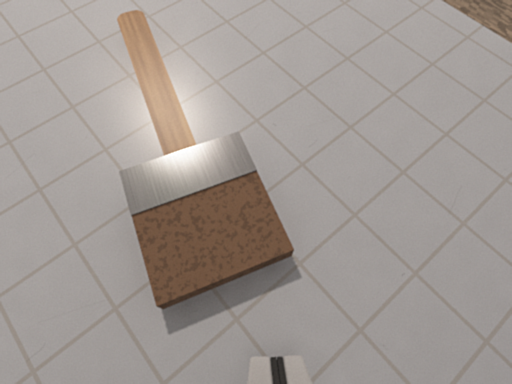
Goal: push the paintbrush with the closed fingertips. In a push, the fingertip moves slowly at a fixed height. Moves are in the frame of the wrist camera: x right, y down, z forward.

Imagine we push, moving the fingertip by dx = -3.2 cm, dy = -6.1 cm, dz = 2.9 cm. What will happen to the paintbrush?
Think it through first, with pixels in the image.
The push goes from [276, 368] to [210, 217].
In the image, it goes mostly up.
The center of mass is at [184, 160].
The push's line passes through the center of mass.
Pushing up, through the center of mass, slides it with almost no turn.
Answer: It slides along with almost no turn.

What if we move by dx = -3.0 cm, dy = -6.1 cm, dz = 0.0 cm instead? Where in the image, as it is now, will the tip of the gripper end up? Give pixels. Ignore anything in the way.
[204, 224]
